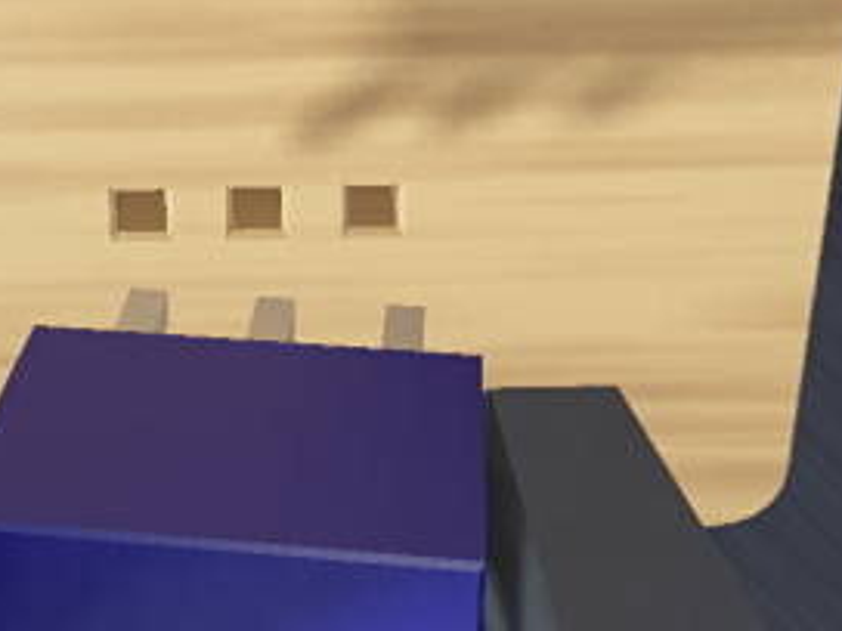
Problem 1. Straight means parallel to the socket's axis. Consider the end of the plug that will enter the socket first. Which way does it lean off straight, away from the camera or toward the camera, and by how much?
Away from the camera, 8.5°
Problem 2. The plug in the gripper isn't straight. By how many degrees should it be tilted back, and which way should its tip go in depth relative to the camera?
8.5°, tip toward the camera
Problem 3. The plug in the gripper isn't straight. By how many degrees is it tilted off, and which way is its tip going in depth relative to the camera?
8.5°, tip away from the camera
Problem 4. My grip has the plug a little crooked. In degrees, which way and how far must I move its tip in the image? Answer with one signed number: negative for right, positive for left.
8.3°
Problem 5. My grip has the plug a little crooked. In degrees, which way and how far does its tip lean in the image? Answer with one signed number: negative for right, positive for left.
-8.3°
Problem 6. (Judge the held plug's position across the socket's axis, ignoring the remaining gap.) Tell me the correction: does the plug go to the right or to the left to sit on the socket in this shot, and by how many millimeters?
To the left, 0.8 millimeters
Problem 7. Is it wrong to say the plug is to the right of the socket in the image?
No
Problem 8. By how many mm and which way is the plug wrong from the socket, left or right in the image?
0.8 mm right
